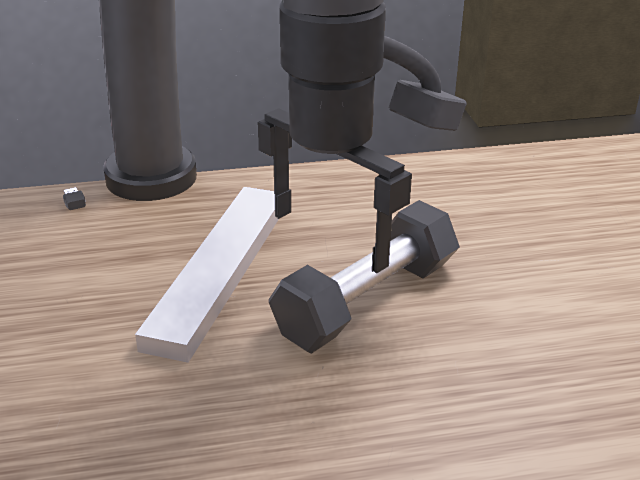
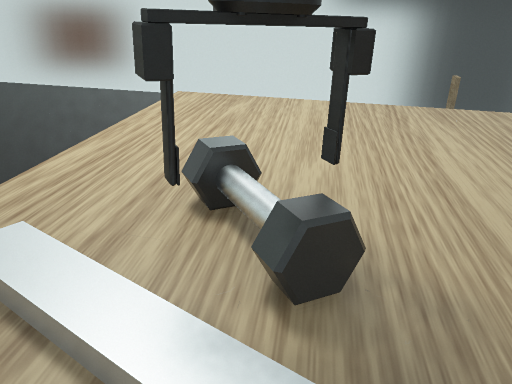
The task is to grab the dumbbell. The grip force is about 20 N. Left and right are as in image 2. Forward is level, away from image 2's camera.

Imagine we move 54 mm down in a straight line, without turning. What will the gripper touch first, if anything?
Nothing
